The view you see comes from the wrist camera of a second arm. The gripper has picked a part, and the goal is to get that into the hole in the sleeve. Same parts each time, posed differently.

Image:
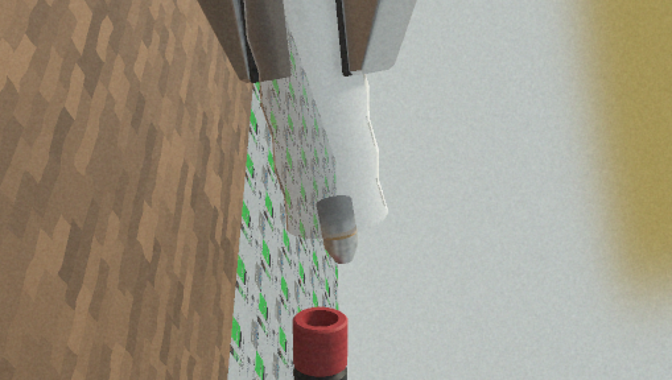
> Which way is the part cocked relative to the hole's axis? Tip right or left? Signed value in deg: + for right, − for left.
10
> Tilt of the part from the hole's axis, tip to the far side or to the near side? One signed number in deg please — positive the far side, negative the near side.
1
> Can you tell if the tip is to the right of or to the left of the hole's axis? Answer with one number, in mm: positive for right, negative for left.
4.1
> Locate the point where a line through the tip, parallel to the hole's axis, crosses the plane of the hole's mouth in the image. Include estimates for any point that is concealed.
(343, 312)

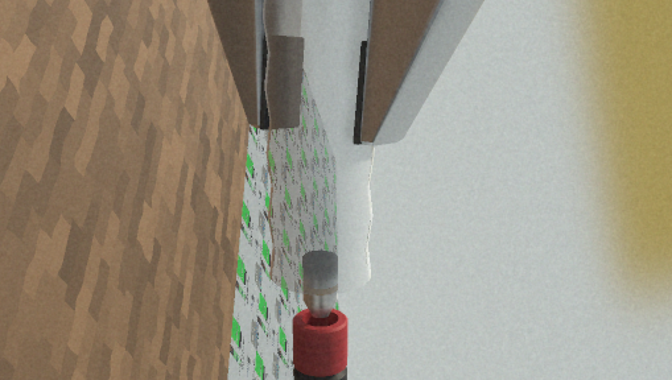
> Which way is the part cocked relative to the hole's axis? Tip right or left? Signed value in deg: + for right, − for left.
0
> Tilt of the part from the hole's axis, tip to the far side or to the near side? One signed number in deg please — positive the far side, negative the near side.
0
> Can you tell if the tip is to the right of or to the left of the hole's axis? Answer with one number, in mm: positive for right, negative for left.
0.0
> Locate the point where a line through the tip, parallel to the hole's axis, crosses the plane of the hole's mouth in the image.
(320, 318)

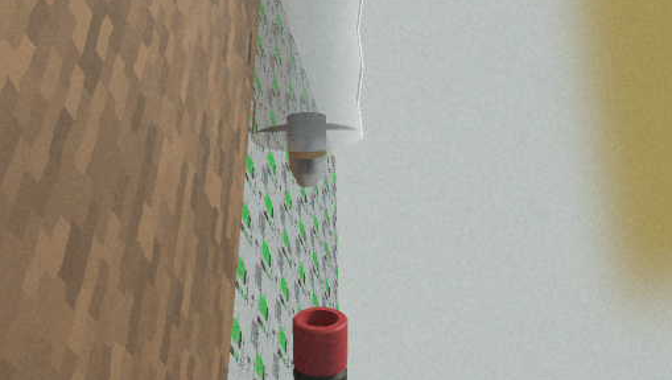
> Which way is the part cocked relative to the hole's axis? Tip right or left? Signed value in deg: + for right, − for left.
1
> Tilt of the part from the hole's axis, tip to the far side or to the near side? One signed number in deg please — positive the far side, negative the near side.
2
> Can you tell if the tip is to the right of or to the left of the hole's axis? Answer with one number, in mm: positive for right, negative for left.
-1.9
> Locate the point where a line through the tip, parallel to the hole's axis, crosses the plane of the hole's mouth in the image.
(309, 326)

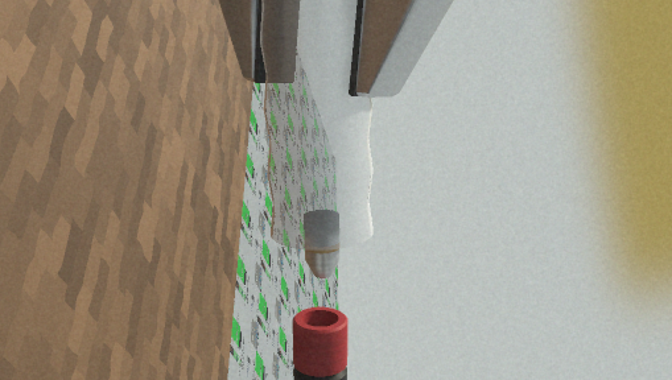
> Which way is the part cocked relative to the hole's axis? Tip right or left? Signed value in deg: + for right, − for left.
2
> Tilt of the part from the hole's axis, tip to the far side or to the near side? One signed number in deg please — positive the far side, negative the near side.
-1
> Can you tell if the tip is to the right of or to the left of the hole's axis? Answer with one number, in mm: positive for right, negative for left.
0.5
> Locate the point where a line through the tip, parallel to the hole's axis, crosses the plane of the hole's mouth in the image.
(323, 315)

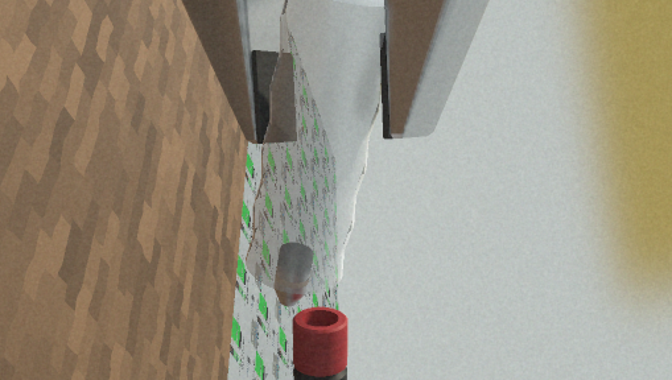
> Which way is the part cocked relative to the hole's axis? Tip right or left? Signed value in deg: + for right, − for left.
-10
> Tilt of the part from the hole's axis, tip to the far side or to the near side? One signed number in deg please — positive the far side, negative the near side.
9
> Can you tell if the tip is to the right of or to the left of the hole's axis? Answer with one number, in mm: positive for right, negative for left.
-5.7
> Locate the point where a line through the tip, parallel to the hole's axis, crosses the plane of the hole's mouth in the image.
(287, 304)

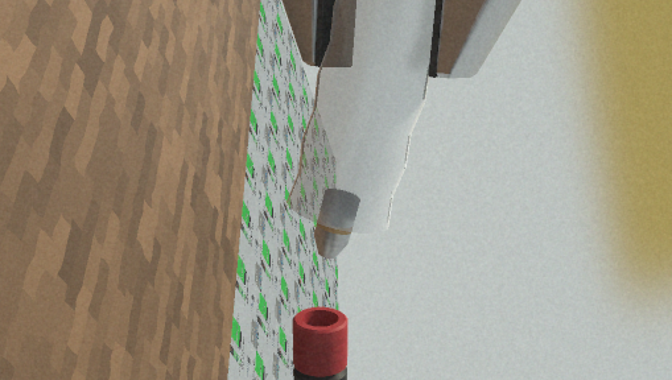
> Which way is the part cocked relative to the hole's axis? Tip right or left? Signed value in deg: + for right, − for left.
-14
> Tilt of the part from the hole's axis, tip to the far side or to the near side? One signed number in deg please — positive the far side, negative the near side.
0
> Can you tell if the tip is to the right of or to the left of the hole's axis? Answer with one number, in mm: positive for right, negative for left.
1.1
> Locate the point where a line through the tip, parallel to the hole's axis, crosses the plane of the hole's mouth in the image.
(326, 317)

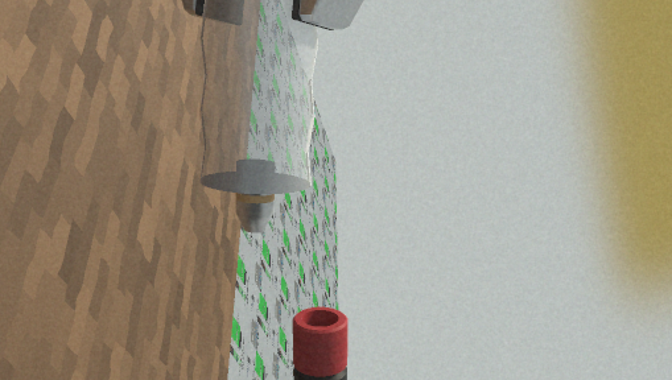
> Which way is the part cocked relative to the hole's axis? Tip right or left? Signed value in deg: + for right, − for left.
-3
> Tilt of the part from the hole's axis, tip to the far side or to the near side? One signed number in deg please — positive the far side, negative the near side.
-5
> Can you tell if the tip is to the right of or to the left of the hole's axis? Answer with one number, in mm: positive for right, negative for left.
-10.6
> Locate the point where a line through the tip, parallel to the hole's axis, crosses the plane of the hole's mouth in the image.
(257, 334)

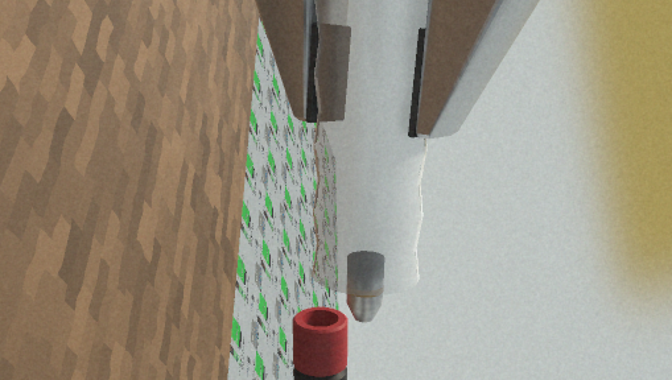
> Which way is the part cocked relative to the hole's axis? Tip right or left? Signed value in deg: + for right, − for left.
-1
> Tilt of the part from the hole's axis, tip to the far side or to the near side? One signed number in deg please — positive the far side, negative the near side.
-2
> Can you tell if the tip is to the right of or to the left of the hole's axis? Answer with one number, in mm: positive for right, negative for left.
7.3
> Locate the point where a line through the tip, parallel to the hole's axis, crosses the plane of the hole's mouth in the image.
(363, 334)
